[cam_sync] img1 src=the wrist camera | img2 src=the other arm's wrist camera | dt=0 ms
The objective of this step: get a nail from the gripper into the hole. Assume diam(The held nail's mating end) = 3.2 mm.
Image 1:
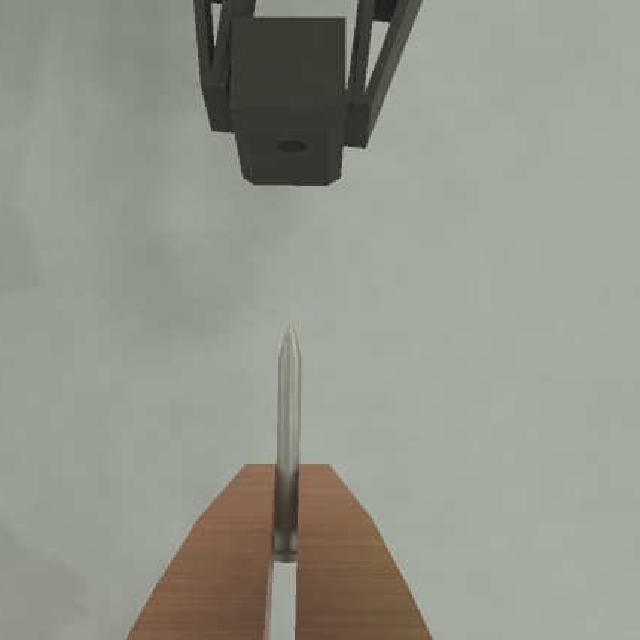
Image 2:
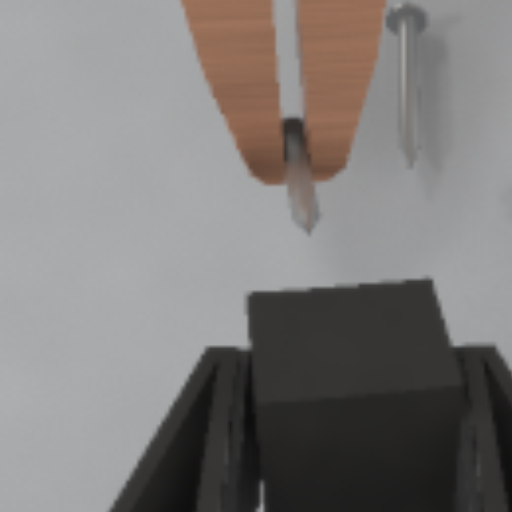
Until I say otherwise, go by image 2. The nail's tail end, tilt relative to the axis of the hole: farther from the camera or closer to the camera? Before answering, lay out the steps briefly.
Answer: Tip at [309, 231]
30 mm back along its center line: [292, 144]
If it were straight, that would be at [287, 96]
The difference has a component of 45.6 px farther from the camera
At about 6.67 px/mm, that's 45.6 / 6.67 = 6.8 mm
Its tail end leans asin(6.8 / 30) = 13° that way, so its tip points closer to the camera
So: farther
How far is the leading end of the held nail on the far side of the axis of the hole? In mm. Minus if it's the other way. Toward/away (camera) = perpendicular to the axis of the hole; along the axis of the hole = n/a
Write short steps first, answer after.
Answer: Image 2: tip at [309, 231], hole at [334, 343]
Image 1: tip at [290, 323], hole at [291, 146]
Let g be the gap along the axis, d the offset away from image 2's camera, and s the offset to the right in image 2
s ≈ -0.6 mm
In image 2 it looks 12.4 mm out along the axis: 0.65 g - 0.76 d = 12.4
In image 1 it looks 24.4 mm out along the axis: 0.93 g + 0.37 d - 0.03 s = 24.4
Solving: g = 24.4 mm, d = 4.6 mm
So: 4.6
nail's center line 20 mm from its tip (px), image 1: [287, 471]
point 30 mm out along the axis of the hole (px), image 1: [288, 357]
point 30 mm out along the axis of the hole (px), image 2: [303, 166]
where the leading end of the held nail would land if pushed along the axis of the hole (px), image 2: [334, 382]
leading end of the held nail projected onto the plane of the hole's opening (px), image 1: [292, 159]
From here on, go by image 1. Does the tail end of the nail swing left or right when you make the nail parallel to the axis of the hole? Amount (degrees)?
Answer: 0°
